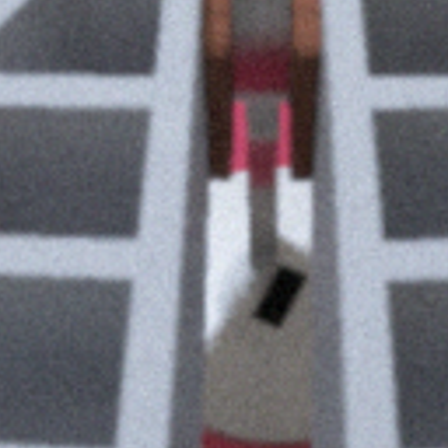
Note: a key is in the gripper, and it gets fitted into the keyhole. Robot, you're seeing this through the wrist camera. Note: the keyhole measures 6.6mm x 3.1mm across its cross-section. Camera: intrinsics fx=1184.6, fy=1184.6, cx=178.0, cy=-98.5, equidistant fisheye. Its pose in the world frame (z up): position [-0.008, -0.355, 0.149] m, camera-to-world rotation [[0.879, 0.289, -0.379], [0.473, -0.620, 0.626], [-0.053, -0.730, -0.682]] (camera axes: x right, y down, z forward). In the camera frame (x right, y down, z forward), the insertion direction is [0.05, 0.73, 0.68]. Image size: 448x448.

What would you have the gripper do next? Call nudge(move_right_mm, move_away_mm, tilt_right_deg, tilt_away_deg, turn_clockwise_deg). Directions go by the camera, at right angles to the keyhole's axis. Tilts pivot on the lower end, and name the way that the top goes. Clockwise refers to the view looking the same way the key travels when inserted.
nudge(1.7, -4.4, 0, -1, 25)
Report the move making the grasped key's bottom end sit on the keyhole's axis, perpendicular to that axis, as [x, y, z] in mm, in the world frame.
[3.4, -3.3, 0.0]
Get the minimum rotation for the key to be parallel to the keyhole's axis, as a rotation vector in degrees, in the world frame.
[1, 1, 0]
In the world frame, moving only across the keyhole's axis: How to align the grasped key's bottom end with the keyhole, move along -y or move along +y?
-y
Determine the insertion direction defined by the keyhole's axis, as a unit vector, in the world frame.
[0.00, 0.00, -1.00]
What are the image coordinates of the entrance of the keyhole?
(280, 296)
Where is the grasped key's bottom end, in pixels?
(263, 255)
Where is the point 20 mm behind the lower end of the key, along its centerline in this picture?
(262, 131)
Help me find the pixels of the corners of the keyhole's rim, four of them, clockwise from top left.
(280, 263), (309, 275), (279, 330), (249, 317)
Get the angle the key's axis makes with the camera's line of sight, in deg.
31.1
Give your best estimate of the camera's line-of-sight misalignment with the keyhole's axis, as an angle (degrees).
27.8
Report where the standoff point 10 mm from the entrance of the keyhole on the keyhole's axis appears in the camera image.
(282, 243)
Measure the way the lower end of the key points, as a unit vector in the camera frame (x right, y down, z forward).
[0.06, 0.75, 0.66]
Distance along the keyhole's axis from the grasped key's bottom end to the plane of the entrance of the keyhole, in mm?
0.2 mm
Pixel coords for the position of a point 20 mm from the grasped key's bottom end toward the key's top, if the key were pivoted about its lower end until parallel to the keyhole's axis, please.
(263, 135)
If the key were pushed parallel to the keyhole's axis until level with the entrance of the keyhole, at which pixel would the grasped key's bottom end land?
(263, 256)
